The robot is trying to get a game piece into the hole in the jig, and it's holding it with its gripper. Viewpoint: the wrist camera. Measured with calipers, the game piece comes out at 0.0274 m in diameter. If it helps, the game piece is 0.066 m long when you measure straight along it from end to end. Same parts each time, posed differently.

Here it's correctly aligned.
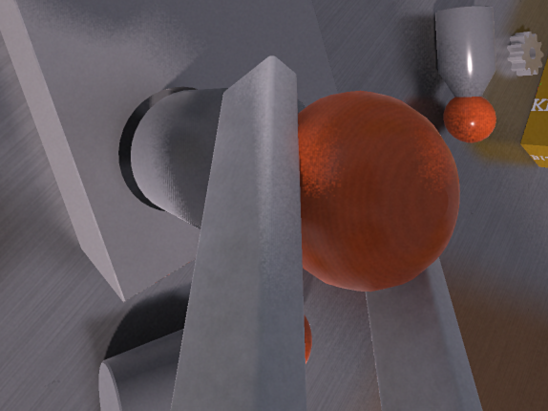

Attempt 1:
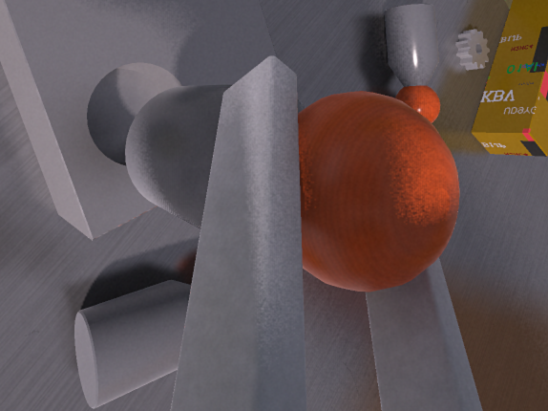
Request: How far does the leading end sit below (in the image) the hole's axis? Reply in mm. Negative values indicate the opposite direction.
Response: +8.0
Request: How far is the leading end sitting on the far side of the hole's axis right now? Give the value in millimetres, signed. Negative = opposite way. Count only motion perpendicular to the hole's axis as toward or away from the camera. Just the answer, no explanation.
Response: -0.2
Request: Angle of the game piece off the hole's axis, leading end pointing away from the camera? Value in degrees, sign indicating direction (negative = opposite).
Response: 0
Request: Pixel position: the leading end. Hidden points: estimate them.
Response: (186, 146)
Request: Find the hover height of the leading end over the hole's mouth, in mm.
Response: 30.8 mm

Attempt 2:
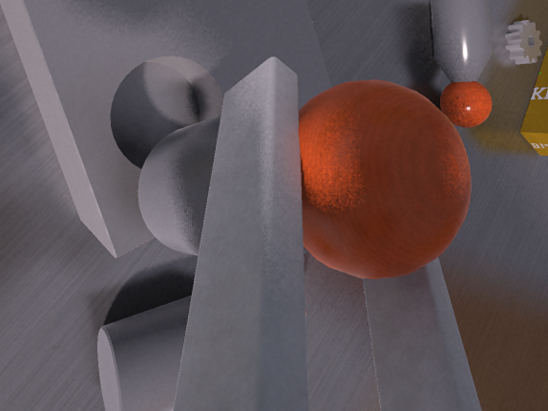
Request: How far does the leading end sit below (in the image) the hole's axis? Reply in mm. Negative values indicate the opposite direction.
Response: +15.2
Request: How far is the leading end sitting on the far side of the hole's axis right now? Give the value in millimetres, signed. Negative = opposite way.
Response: +5.6
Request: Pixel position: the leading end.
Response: (199, 187)
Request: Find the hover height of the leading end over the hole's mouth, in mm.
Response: 12.5 mm

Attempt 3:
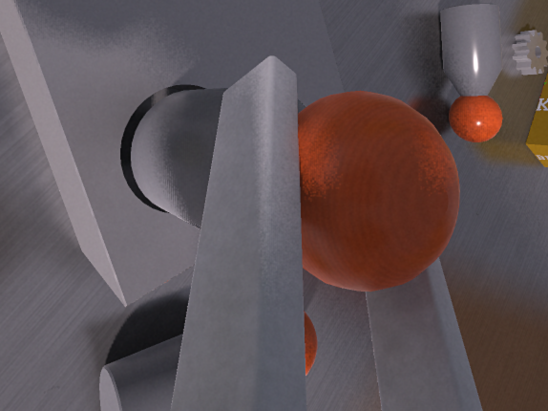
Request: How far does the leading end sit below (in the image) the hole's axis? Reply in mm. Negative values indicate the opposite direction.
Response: +0.3
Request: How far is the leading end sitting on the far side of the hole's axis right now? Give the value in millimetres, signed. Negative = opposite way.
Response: +0.7
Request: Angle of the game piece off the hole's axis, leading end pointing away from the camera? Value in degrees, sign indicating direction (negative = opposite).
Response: 0
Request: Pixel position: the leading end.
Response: (191, 150)
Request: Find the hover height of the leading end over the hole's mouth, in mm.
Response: 1.9 mm

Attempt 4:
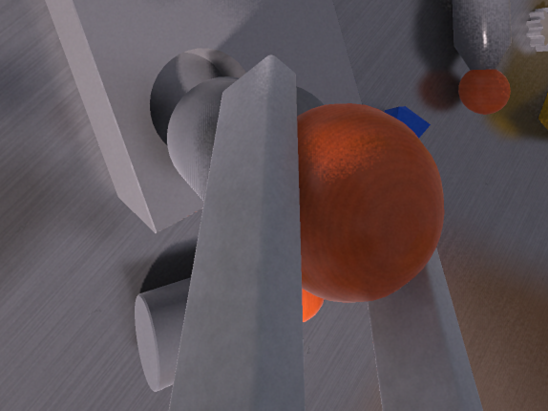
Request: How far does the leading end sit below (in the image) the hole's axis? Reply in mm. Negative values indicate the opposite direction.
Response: +6.8
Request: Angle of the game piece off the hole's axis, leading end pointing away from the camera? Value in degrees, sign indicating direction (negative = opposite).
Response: +6
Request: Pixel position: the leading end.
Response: (225, 133)
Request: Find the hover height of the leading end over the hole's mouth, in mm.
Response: 13.5 mm

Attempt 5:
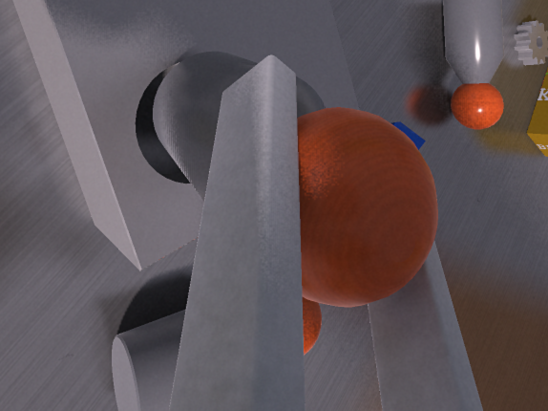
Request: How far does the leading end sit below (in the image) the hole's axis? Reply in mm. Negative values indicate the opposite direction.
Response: -3.2
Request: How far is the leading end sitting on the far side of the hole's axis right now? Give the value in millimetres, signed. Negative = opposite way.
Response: +1.9
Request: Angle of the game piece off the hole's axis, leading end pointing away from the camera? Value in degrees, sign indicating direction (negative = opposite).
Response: +6
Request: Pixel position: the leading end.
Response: (211, 108)
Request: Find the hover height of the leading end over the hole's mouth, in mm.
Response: 3.3 mm
